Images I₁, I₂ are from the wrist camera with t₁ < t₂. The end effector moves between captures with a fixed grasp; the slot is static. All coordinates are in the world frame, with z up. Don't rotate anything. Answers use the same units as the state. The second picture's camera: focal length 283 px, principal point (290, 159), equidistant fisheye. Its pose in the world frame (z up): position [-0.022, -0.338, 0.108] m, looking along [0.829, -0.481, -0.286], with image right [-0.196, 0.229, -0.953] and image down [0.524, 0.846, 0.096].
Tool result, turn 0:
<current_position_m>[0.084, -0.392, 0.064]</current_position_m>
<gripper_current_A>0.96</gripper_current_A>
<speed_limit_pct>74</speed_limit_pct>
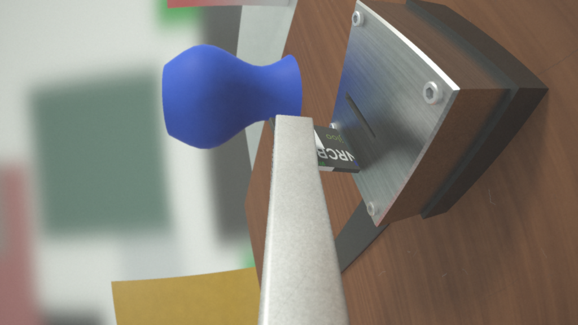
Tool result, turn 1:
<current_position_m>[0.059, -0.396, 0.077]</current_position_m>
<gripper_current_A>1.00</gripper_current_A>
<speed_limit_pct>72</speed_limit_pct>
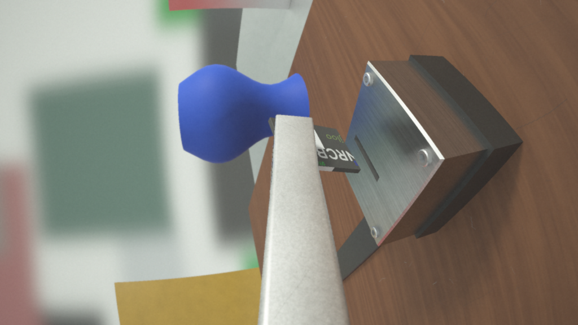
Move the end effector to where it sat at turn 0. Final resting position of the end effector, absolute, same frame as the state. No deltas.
[0.084, -0.392, 0.064]

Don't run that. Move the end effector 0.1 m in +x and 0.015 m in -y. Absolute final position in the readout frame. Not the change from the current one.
[0.159, -0.411, 0.077]

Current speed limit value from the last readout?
72%
